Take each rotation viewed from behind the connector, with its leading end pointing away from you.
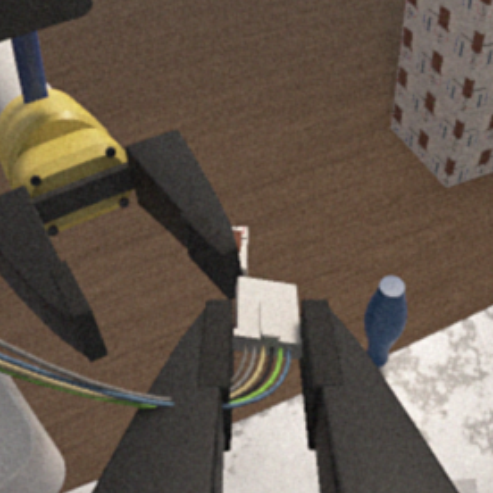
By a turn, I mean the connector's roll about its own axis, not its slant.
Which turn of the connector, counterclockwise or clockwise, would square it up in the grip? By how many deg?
counterclockwise, 11.7°
